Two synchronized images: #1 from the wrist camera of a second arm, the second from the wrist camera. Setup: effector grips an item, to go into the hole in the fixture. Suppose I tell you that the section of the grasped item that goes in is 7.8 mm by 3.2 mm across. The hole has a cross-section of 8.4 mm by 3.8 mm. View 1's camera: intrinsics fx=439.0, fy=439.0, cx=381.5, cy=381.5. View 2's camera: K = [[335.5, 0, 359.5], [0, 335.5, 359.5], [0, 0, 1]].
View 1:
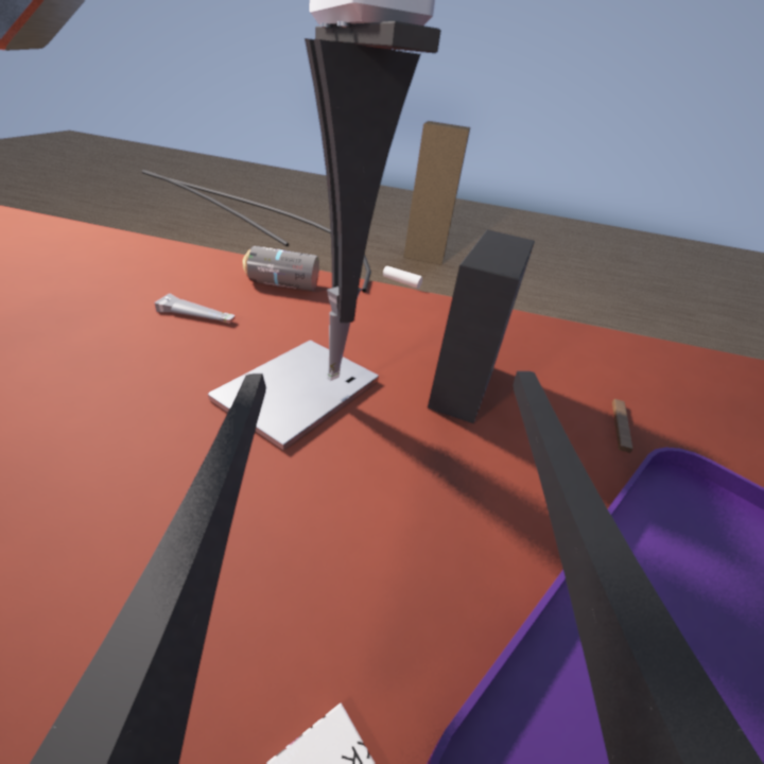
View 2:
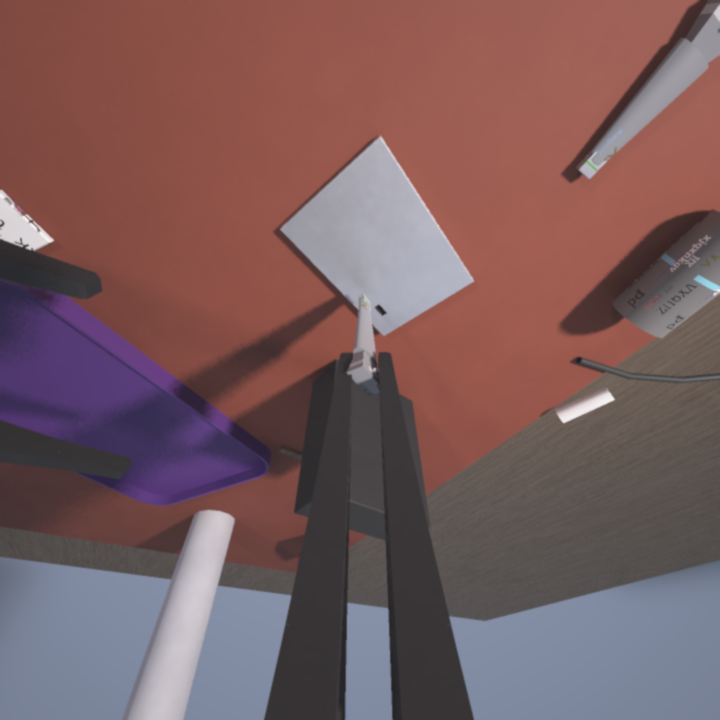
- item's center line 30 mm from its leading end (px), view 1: [338, 337]
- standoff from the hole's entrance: 9.6 mm
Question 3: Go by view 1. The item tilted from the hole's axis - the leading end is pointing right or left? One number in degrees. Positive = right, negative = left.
-3
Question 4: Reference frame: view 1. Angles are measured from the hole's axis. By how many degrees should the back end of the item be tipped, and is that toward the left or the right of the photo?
3°, toward the left.
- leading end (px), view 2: [364, 299]
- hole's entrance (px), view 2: [380, 310]
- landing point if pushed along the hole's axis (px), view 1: [332, 390]
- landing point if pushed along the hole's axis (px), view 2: [364, 290]
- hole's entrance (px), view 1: [350, 379]
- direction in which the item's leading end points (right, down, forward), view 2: [0.00, -0.72, 0.70]
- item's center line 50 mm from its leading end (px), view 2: [365, 363]
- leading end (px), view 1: [333, 378]
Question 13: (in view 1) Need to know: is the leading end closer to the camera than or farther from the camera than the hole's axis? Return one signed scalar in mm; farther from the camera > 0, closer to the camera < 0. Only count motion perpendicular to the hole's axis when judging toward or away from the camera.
-13.0
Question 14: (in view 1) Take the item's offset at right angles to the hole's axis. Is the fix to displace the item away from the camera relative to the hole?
Yes
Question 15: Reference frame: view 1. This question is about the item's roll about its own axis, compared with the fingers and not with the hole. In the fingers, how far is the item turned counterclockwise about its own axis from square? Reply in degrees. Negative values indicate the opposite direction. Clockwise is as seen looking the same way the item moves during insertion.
30
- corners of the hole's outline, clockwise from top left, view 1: [344, 381], [352, 376], [356, 378], [348, 383]
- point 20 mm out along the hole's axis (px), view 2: [382, 330]
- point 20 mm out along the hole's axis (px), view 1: [352, 355]
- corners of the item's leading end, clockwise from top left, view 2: [358, 295], [363, 292], [370, 302], [365, 305]
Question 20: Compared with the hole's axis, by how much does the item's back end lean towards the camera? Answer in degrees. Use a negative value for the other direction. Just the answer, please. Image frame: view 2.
-3
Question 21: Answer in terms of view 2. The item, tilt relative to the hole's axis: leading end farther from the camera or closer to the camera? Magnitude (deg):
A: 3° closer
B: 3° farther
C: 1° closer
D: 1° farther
A
